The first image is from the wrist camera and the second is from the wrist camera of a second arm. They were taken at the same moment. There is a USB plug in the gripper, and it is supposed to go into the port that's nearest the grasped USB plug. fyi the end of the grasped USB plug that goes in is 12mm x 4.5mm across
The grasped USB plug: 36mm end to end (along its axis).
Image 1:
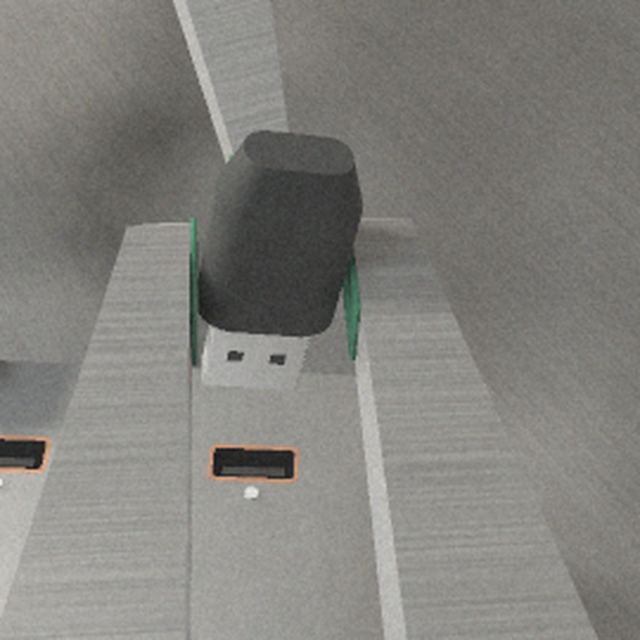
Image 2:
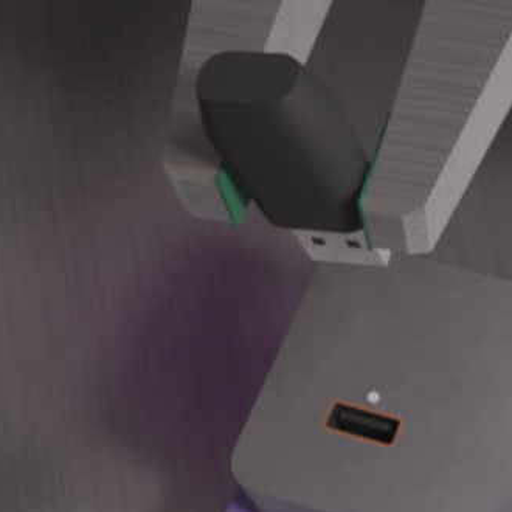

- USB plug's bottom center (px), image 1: (248, 375)
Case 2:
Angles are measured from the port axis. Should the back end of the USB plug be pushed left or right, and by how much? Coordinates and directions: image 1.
Left, 9°
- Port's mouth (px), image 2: (363, 423)
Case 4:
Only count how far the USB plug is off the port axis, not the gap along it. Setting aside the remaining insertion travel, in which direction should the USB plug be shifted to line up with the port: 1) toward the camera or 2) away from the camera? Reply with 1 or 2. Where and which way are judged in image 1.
2
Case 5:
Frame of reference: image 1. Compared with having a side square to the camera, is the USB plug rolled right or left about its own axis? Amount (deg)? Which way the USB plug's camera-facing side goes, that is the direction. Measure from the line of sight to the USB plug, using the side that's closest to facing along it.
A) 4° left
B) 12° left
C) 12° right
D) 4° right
C
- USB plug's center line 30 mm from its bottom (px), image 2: (269, 113)
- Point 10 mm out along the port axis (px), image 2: (354, 398)
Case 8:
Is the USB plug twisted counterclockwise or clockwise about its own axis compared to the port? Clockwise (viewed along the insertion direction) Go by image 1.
Counterclockwise
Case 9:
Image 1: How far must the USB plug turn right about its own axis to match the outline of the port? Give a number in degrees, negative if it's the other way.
-5
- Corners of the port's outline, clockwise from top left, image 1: (214, 447), (294, 450), (293, 479), (211, 476)
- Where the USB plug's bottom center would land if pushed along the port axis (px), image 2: (385, 371)
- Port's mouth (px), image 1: (253, 463)
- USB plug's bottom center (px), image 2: (352, 250)
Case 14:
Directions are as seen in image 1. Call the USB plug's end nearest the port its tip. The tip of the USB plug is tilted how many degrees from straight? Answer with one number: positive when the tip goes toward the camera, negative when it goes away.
+6°
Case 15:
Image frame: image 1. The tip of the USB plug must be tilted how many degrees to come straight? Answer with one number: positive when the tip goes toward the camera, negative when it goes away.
-6°
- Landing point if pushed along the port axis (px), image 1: (247, 528)
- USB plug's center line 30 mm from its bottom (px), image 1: (289, 195)
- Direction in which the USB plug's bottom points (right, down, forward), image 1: [-0.19, 0.79, 0.58]
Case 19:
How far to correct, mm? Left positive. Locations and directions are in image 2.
6.5 mm
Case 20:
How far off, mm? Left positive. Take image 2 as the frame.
-6.5 mm
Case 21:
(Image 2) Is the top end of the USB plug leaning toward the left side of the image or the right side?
Left side
